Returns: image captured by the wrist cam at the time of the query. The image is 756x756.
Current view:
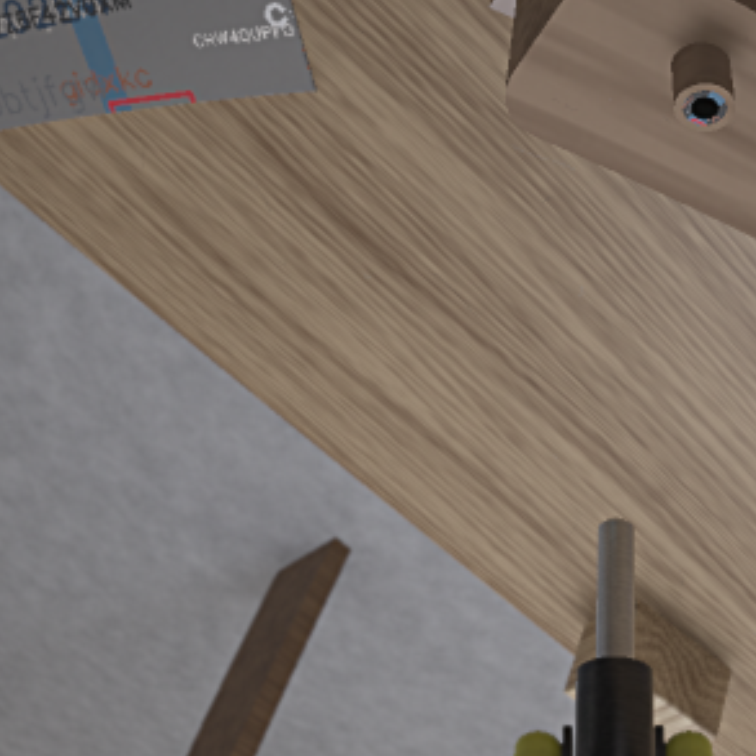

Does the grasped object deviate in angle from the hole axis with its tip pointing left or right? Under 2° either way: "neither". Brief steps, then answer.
Tip at x=616, y=524
20 mm back along its center line: x=614, y=690
If it were straight, that would be at x=616, y=690
The difference has a component of 1.7 px left
At about 9.8 px/mm, that's 1.7 / 9.8 = 0.2 mm
Its rear end leans asin(0.2 / 20) = 1° that way, so its tip points right
=> neither
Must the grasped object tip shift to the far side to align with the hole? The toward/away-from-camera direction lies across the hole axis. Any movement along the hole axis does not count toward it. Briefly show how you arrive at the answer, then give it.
Tip at x=616, y=524, hole at x=704, y=108
Gap along the axis ≈ 84.1 mm
Pushed straight in, it lands at x=615, y=78
Its miss has a component of 33.7 px to the near side
Scale that way ≈ 4.94 px/mm
Offset = 33.7 / 4.94 = 6.8 mm
=> yes
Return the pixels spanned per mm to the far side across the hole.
4.8
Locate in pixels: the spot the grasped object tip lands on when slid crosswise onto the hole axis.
x=740, y=552
